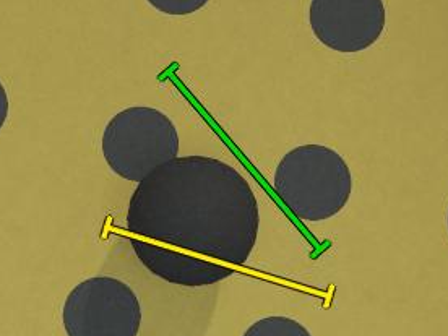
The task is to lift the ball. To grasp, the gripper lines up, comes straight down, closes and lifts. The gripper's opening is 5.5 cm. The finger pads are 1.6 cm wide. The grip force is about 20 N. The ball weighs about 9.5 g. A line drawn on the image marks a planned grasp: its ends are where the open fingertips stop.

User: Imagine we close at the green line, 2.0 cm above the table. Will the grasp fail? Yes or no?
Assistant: Yes
